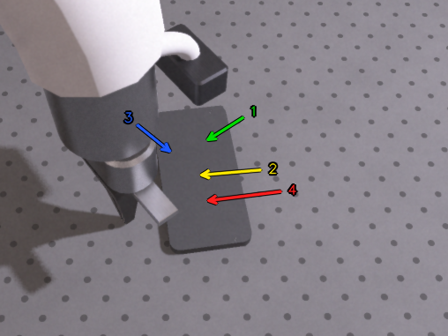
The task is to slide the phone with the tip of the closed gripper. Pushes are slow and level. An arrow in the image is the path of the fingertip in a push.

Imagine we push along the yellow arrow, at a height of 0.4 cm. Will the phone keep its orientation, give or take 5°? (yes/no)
yes
